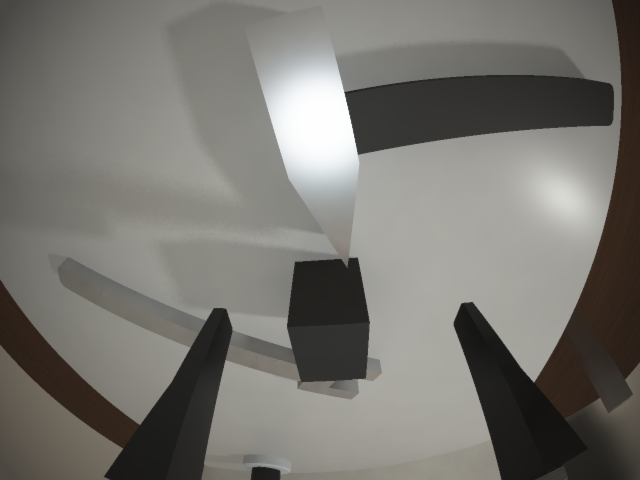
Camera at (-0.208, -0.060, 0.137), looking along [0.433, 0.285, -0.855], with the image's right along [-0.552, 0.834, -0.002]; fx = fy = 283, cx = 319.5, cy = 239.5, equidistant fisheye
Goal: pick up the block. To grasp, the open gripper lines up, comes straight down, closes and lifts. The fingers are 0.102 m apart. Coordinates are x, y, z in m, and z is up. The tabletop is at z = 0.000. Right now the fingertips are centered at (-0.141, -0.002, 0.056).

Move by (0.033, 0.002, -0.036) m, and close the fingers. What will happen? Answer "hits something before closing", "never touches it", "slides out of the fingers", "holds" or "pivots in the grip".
holds

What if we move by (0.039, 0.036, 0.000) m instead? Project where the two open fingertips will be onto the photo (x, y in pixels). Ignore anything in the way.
(264, 380) and (441, 373)

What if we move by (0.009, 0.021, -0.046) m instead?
(274, 285) and (440, 281)

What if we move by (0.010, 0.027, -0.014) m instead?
(276, 331) and (462, 322)

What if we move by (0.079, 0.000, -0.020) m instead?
(196, 359) and (349, 365)

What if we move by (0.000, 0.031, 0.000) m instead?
(290, 345) and (489, 331)
